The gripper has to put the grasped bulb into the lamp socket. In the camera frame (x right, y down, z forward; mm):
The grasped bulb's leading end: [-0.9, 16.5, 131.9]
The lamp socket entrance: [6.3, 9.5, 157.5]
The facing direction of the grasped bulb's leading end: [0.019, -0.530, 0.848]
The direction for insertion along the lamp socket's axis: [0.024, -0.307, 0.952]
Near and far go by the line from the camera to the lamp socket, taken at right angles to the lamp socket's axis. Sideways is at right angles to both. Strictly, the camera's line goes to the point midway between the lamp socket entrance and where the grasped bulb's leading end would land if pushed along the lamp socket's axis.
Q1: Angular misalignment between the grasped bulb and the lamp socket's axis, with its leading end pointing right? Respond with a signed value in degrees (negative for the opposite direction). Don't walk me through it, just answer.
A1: 0
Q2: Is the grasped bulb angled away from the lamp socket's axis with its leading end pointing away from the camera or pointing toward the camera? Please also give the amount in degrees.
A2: 14 degrees toward
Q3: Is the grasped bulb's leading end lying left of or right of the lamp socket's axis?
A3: left
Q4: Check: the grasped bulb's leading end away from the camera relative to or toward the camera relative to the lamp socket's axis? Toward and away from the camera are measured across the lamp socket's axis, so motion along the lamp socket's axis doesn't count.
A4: toward
